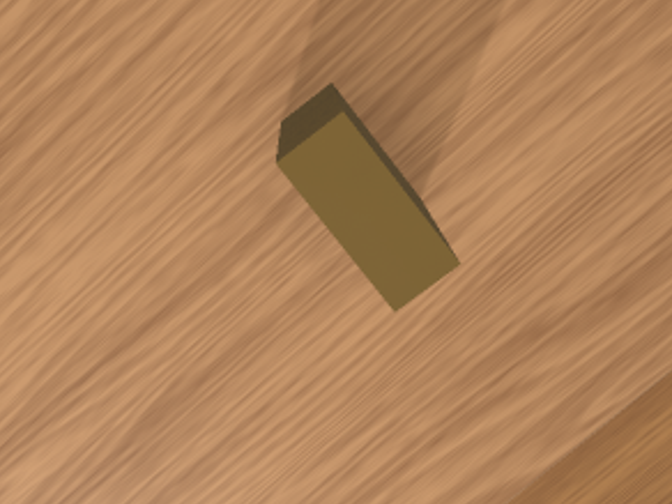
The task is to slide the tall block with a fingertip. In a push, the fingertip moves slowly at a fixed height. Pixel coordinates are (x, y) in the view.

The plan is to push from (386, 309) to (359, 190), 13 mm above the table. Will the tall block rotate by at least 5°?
No
